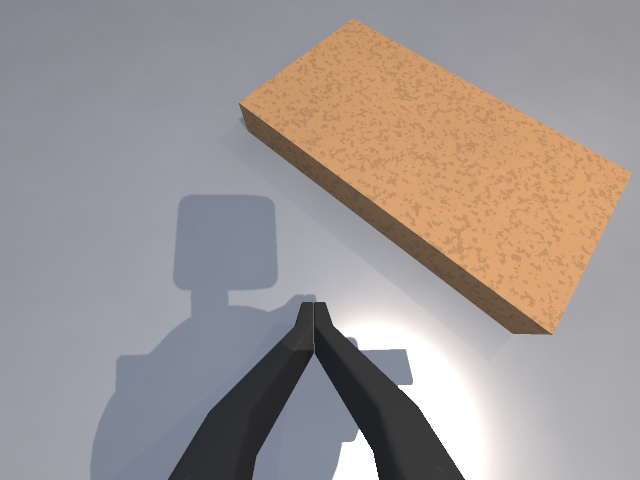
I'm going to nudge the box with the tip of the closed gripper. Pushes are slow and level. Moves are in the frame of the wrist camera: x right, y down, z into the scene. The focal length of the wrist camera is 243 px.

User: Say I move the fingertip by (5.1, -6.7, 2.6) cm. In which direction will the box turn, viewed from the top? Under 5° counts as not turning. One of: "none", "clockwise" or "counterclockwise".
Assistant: none

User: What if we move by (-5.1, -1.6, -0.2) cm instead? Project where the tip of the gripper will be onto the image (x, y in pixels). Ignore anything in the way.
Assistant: (192, 279)

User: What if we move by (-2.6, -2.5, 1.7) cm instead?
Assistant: (262, 255)
